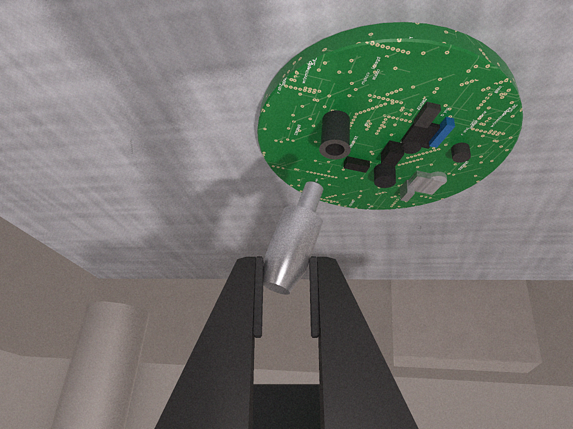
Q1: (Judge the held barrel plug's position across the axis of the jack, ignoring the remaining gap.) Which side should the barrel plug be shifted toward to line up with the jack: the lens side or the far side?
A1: the far side

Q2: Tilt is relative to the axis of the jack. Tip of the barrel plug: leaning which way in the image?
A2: Right

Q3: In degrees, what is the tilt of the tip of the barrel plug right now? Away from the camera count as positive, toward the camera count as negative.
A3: -2.2°

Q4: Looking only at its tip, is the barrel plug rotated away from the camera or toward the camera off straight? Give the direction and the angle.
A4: Toward the camera, 2.2°

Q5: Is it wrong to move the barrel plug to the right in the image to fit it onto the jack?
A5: No

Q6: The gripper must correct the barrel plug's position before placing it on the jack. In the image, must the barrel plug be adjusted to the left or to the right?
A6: To the right

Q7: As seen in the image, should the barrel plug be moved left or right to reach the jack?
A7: Right
